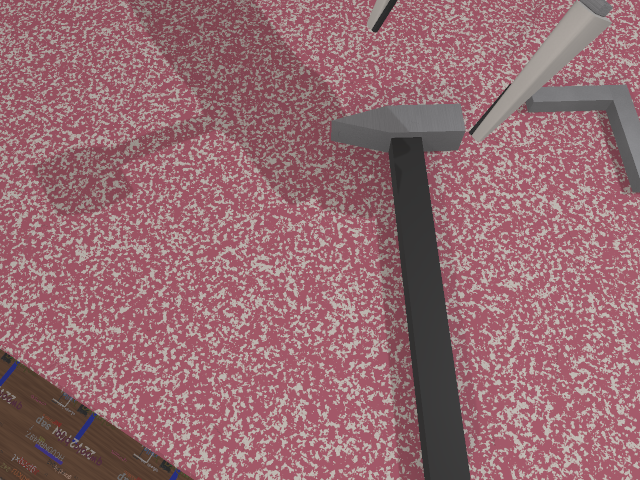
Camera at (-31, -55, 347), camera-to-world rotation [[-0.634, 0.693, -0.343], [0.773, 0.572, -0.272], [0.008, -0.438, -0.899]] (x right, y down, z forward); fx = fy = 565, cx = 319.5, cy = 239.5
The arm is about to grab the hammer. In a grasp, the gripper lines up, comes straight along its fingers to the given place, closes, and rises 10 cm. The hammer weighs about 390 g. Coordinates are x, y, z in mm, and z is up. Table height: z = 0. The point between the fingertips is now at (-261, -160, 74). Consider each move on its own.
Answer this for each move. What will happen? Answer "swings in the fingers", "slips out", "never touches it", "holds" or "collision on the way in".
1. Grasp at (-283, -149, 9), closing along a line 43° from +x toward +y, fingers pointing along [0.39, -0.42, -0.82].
holds
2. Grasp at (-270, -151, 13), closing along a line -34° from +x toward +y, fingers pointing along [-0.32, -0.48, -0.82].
holds
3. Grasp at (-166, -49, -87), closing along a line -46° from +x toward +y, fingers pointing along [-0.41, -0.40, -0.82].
collision on the way in
